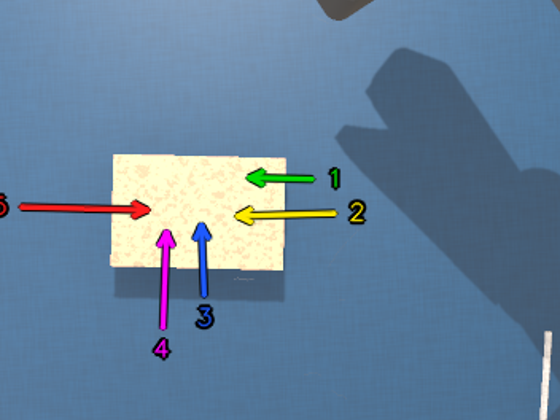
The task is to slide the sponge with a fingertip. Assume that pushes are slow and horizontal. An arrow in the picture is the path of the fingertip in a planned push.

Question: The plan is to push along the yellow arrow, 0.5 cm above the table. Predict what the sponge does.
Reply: It slides along with almost no turn.
